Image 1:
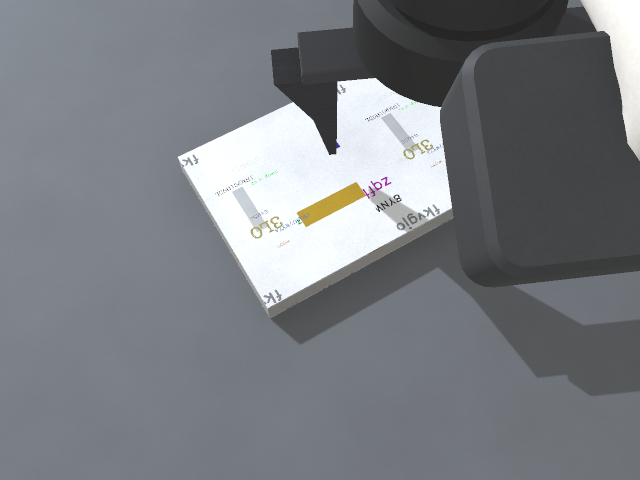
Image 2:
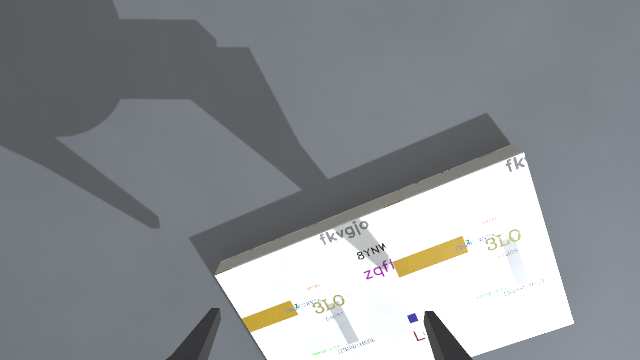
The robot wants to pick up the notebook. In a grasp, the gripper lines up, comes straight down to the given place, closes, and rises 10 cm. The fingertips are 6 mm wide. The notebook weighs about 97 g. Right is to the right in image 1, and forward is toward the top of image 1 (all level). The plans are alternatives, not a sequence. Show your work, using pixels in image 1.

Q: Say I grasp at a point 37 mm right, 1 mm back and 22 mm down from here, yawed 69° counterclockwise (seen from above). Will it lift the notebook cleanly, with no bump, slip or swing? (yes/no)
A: Open fingertips: [493, 245] and [519, 100]
Their height above the table: 3 mm
Way in: clear.
The fingers overlap it by 8 mm from their tips.
They meet a corner or a slope.
That's too steep for friction to hold.
Answer: no

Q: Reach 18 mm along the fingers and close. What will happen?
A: Open fingertips: [336, 173] and [513, 155]
Their height above the table: 7 mm
Way in: a finger hits the notebook at [336, 173].
Answer: A finger hits the notebook on the way in.
